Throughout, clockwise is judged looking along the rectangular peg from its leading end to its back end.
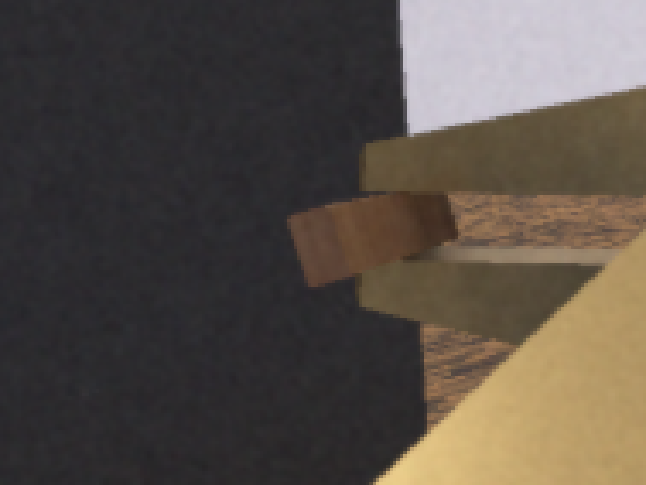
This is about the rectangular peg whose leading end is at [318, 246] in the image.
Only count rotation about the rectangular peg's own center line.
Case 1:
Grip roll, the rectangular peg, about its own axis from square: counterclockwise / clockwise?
counterclockwise
